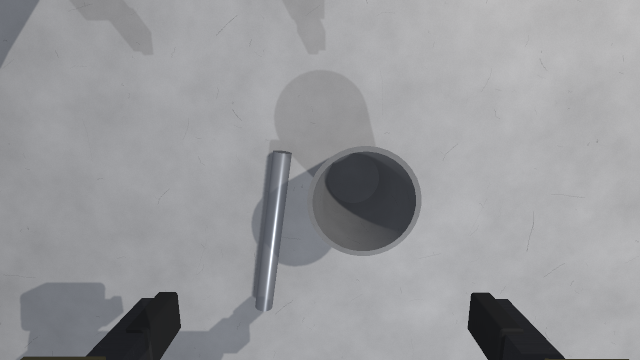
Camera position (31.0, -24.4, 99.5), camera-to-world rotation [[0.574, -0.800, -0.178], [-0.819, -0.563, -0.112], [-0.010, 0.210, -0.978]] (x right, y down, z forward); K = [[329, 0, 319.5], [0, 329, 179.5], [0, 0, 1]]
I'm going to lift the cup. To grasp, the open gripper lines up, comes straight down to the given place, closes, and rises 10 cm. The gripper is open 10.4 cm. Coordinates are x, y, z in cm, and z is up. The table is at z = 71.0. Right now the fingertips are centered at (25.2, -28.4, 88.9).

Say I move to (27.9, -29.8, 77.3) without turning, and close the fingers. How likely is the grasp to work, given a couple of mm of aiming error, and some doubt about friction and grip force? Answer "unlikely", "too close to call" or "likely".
likely
